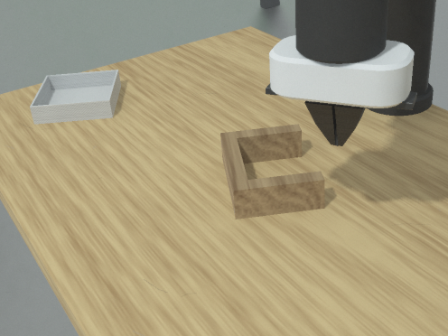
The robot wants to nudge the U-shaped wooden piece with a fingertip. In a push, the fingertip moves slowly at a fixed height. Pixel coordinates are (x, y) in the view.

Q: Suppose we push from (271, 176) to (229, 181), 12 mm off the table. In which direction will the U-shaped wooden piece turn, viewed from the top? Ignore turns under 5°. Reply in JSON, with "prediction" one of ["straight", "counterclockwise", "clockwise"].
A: {"prediction": "clockwise"}
